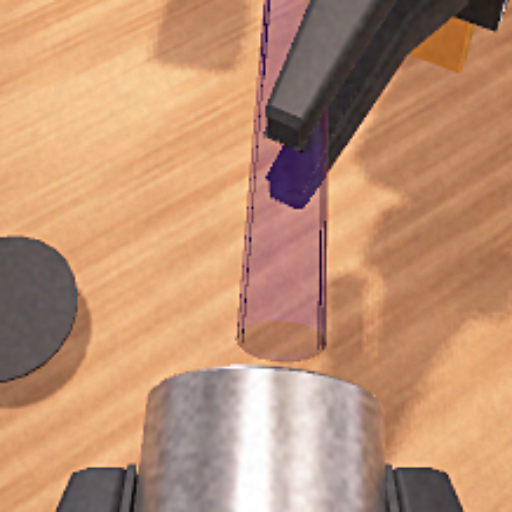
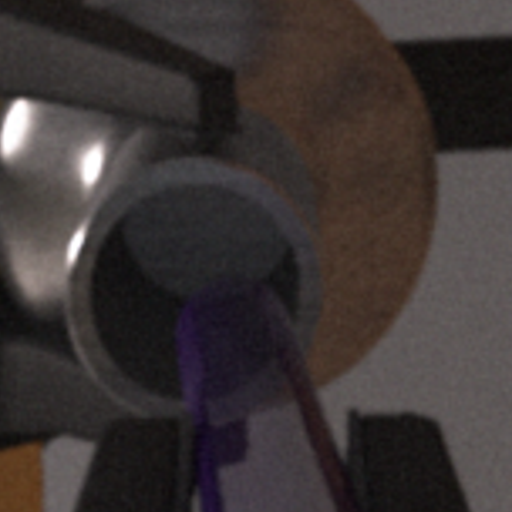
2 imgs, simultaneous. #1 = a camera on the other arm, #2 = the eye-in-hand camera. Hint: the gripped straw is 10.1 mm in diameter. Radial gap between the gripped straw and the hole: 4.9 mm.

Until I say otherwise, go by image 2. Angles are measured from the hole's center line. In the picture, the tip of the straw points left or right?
left
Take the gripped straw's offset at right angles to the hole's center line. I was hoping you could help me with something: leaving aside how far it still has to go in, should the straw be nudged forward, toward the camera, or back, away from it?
forward
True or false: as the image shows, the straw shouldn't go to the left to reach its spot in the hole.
False
